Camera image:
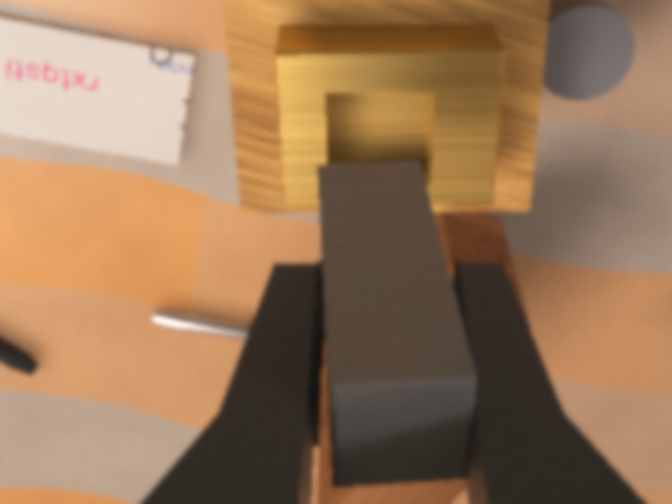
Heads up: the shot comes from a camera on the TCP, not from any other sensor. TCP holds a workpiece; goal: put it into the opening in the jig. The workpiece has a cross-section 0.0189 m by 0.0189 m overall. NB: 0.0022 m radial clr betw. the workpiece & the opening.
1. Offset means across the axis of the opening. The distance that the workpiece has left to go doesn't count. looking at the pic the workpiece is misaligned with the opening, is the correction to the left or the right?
to the right
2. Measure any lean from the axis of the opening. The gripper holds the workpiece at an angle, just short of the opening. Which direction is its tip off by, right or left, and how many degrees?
Left, 4 degrees
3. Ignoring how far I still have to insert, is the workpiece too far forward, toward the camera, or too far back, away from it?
It's too far forward.
